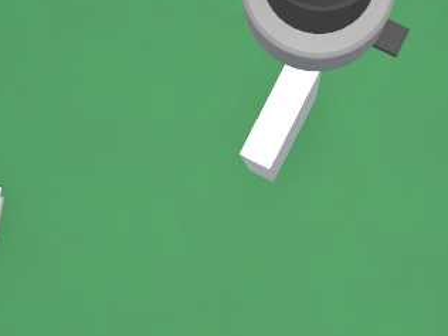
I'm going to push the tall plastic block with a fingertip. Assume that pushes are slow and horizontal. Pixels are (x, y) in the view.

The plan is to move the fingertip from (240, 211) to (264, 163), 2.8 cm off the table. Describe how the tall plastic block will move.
It slides along with almost no turn.
